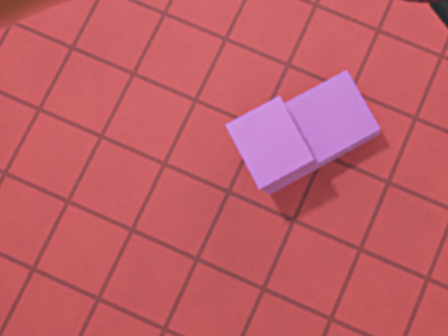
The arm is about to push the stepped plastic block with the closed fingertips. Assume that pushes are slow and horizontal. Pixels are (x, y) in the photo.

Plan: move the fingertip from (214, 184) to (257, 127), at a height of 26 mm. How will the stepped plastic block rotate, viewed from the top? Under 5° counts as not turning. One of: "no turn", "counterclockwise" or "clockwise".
clockwise

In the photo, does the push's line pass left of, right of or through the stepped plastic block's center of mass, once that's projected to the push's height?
Left of it

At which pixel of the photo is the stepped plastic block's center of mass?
(297, 136)
